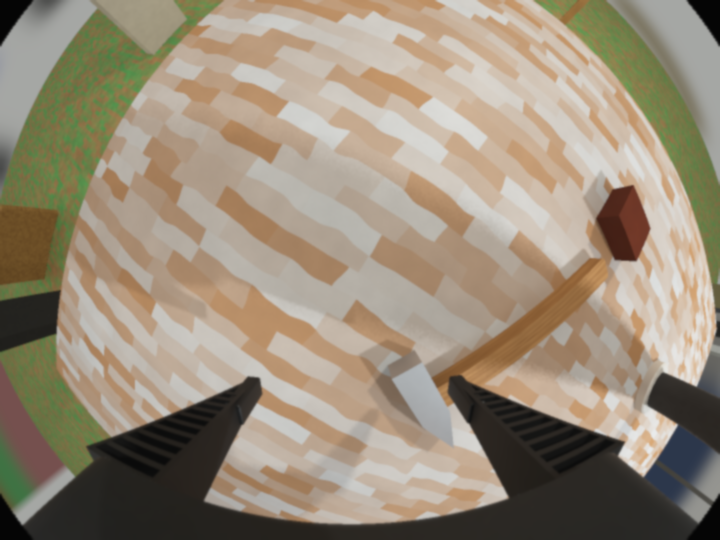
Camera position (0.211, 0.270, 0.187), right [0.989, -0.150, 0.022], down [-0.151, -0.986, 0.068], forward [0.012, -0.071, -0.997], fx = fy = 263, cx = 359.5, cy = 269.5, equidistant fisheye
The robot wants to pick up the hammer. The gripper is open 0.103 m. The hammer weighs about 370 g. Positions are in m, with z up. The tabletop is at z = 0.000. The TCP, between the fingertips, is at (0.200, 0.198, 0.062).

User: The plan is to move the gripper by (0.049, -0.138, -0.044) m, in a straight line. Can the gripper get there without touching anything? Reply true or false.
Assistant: true

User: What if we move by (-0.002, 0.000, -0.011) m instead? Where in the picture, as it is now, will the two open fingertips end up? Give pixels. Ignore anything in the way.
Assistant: (265, 377) and (439, 376)

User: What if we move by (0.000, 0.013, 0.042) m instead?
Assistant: (222, 405) and (479, 405)

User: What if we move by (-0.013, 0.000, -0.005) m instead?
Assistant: (244, 383) and (423, 386)

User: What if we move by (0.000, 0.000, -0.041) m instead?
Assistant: (280, 358) and (428, 357)

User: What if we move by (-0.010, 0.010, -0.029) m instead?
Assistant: (258, 353) and (418, 354)

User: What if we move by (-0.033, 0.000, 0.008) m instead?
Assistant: (206, 393) and (391, 404)

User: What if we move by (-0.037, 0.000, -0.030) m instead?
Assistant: (227, 367) and (377, 374)
